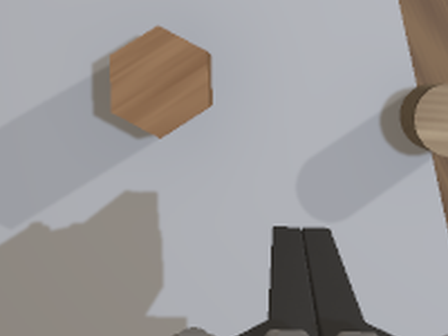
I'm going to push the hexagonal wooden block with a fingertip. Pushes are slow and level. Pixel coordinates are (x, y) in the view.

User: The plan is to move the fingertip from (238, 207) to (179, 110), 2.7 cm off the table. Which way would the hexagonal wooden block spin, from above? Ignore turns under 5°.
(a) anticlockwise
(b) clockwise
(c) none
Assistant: c
